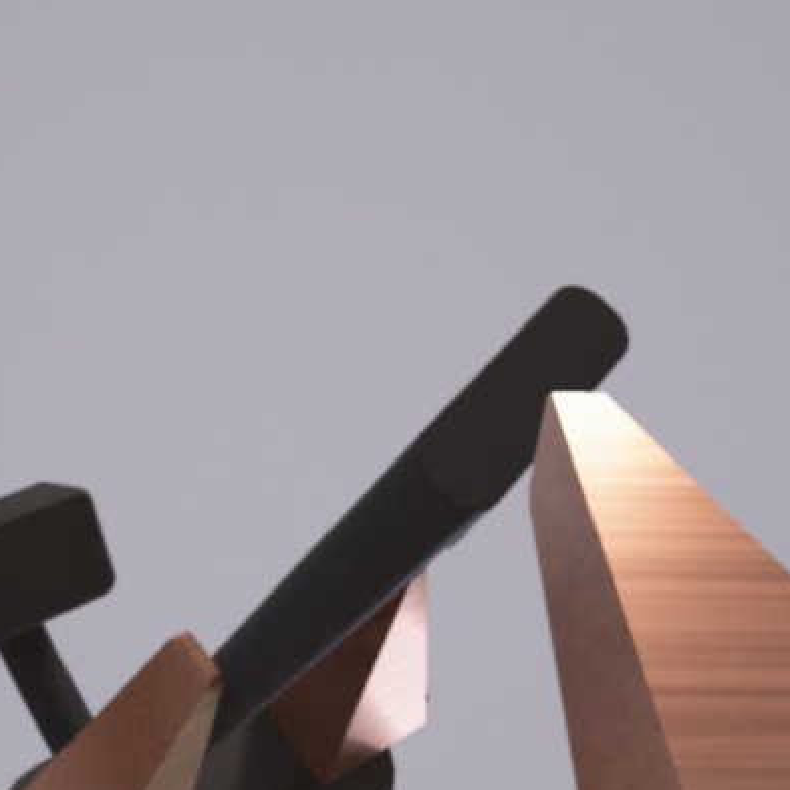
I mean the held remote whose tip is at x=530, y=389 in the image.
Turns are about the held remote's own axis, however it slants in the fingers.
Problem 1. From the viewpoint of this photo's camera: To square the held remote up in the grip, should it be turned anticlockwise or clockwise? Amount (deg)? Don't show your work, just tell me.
17 deg clockwise

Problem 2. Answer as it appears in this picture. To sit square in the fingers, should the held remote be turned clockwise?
Yes

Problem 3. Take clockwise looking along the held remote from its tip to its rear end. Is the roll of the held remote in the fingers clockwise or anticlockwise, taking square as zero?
Anticlockwise

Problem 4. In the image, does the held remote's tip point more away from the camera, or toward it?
Toward
